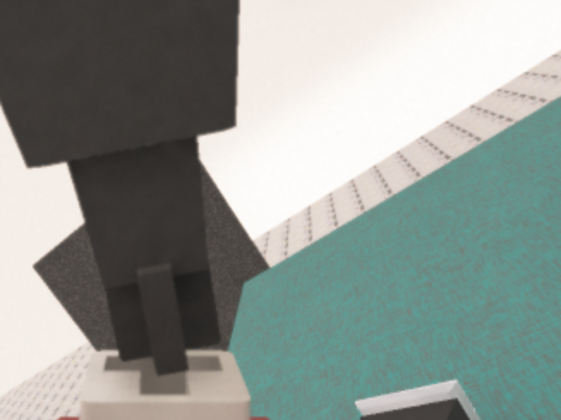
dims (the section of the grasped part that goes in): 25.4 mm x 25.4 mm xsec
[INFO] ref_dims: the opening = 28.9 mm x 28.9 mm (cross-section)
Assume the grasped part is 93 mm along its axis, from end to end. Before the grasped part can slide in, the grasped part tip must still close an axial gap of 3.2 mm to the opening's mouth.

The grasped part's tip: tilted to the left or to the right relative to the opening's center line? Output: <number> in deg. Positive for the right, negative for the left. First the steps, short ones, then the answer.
Tip at (171, 357)
50 mm back along its center line: (130, 142)
If it were straight, that would be at (173, 137)
The difference has a component of 42.9 px to the left
At about 4.6 px/mm, that's 42.9 / 4.6 = 9.3 mm
Its rear end leans asin(9.3 / 50) = 11° that way, so its tip points to the right
Answer: 11

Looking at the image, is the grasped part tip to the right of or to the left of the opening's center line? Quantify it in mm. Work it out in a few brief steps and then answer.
Tip at (171, 357), opening at (163, 373)
Gap along the axis ≈ 3.2 mm
Pushed straight in, it lands at (171, 370)
Its miss has a component of 7.8 px to the right
Scale that way ≈ 4.17 px/mm
Offset = 7.8 / 4.17 = 1.9 mm
Answer: Right, 1.9 mm

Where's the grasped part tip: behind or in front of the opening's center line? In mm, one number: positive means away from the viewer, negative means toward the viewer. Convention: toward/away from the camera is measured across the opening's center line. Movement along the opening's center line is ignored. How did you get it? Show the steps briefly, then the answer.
Tip at (171, 357), opening at (163, 373)
Gap along the axis ≈ 3.2 mm
Pushed straight in, it lands at (171, 370)
Its miss has a component of 3.3 px away from the viewer
Scale that way ≈ 1.35 px/mm
Offset = 3.3 / 1.35 = 2.4 mm
Answer: 2.4

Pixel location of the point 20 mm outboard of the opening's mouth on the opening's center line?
(164, 290)

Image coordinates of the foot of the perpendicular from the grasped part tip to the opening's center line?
(163, 360)
